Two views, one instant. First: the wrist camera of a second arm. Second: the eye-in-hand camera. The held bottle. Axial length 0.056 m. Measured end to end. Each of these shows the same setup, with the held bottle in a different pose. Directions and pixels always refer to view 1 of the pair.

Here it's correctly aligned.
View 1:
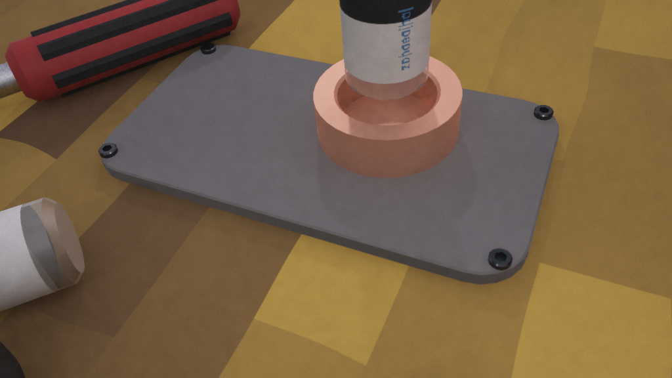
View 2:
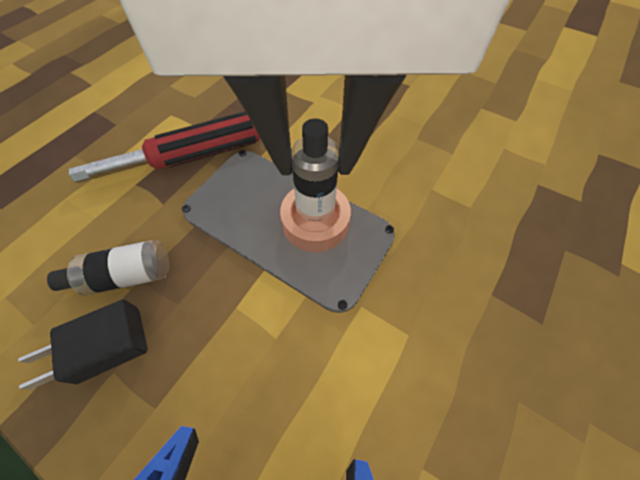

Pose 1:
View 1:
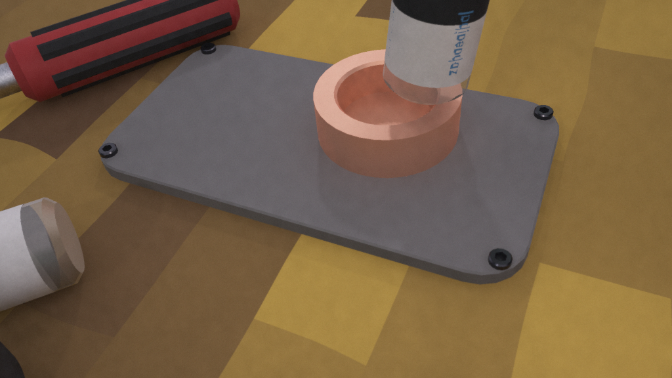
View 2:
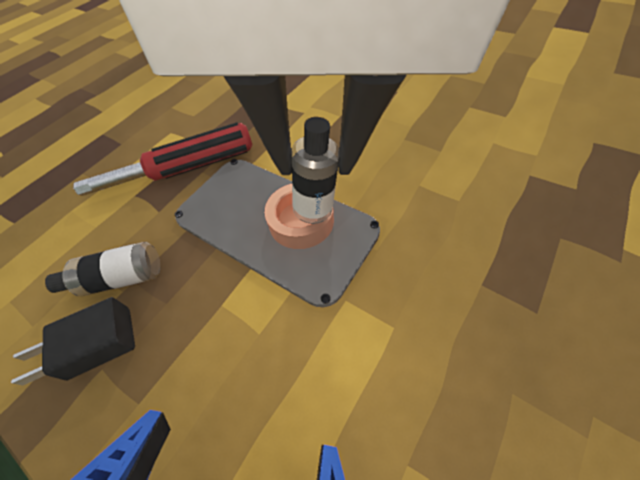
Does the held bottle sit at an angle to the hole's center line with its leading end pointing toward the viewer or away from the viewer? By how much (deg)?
toward, 1.5°
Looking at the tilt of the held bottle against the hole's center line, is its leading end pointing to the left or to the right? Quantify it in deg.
left, 6.9°
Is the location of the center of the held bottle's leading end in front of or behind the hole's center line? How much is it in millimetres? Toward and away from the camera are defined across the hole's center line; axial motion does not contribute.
in front, 3.7 mm
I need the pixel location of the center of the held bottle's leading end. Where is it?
(424, 83)
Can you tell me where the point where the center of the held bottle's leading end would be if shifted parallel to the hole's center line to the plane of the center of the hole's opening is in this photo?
(423, 99)

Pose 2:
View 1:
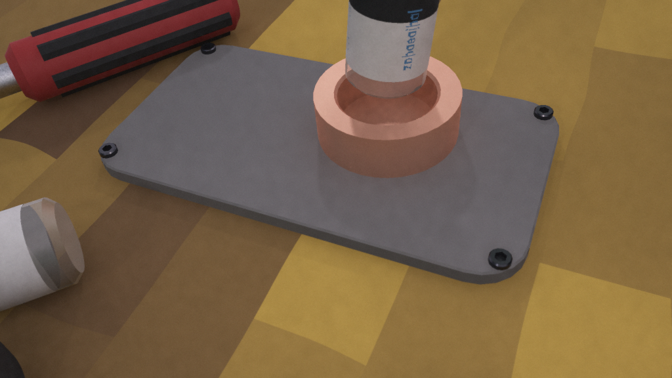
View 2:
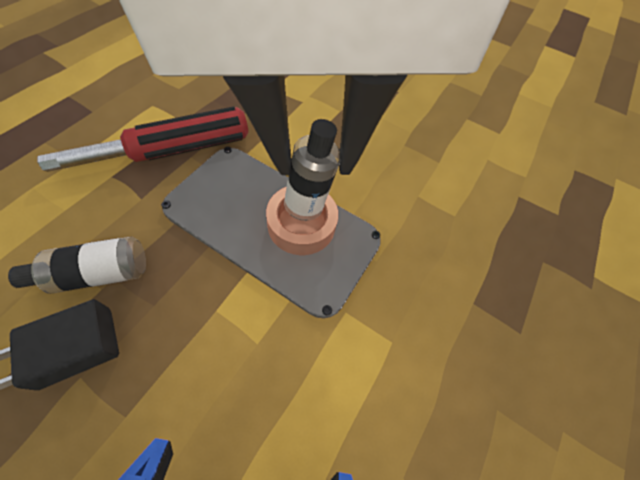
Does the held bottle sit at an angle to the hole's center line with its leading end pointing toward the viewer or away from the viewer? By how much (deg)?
toward, 1.5°
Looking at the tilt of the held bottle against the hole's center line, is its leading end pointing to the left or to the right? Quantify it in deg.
left, 6.3°
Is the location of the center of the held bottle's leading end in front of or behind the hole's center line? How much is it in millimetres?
behind, 3.3 mm
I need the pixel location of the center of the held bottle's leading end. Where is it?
(384, 79)
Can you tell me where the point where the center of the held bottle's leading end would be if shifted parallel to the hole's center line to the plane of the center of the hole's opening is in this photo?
(384, 83)
